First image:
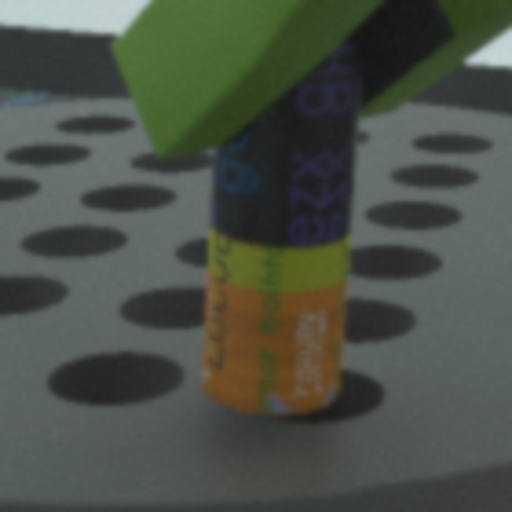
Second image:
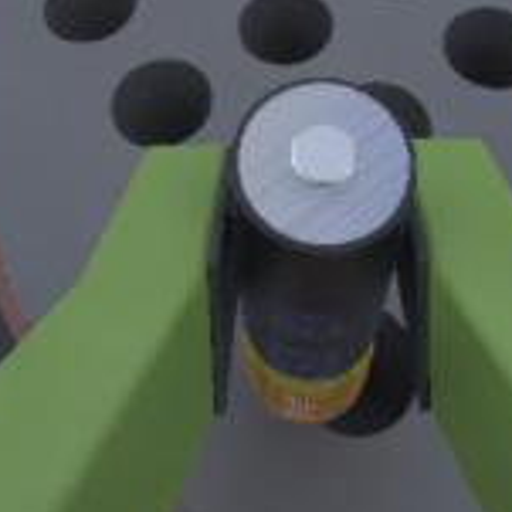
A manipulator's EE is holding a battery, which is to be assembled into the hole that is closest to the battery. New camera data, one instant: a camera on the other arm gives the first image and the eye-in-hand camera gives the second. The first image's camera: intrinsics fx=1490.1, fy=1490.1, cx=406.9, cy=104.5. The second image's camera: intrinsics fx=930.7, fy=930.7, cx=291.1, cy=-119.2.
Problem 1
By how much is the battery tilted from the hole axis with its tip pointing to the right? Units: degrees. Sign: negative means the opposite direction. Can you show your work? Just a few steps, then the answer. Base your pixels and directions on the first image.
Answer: Tip at (270, 387)
30 mm back along its center line: (284, 170)
If it were straight, that would be at (269, 169)
The difference has a component of 15.0 px to the right
At about 7.81 px/mm, that's 15.0 / 7.81 = 1.9 mm
Its upper end leans asin(1.9 / 30) = 4° that way, so its tip points to the left
So: -4
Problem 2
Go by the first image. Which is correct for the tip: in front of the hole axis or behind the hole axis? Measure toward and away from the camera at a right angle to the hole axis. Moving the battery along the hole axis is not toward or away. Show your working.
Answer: The first image: tip at (270, 387), hole at (315, 393)
The second image: tip at (306, 354), hole at (355, 366)
Let g be the gap along the axis, d the offset away from the first image's camera, and s the offset to the right in the first image
s ≈ -6.1 mm
In the first image it looks 0.8 mm out along the axis: 0.92 g + 0.4 d + 0.01 s = 0.8
In the second image it looks 0.8 mm out along the axis: 0.29 g + 0.79 d - 0.54 s = 0.8
Solving: g = 2.7 mm, d = -4.2 mm
So: in front
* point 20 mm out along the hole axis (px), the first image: (316, 253)
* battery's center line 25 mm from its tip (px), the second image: (311, 298)
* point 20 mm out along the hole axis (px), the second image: (358, 316)
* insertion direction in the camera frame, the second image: [0.03, 0.70, 0.71]
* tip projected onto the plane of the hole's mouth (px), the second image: (306, 361)
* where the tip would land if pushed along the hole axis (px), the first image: (270, 407)
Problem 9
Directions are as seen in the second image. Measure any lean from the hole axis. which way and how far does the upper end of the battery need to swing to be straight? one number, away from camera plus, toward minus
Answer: +3°
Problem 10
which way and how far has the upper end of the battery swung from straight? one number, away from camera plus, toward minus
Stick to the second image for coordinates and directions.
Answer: -3°
